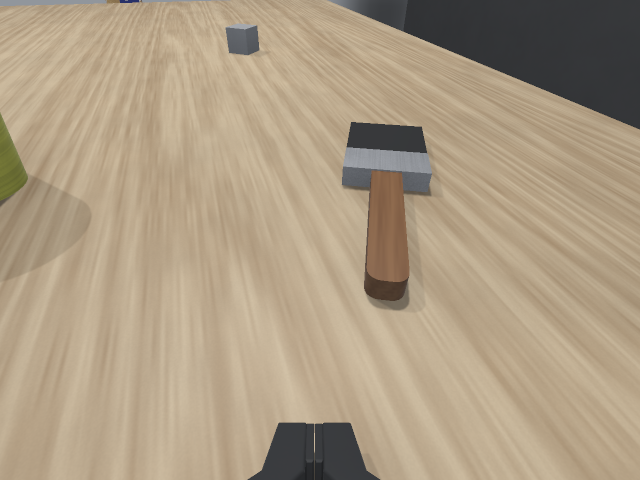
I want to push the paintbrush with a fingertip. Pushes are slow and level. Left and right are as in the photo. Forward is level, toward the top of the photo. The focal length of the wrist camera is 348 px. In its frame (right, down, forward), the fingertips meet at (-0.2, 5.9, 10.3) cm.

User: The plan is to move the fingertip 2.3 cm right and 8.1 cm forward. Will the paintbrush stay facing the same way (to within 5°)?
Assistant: Yes

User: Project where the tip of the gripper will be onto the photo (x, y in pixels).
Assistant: (364, 253)

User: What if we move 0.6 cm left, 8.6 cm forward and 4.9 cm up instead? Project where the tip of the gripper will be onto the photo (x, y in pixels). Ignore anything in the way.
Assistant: (300, 152)
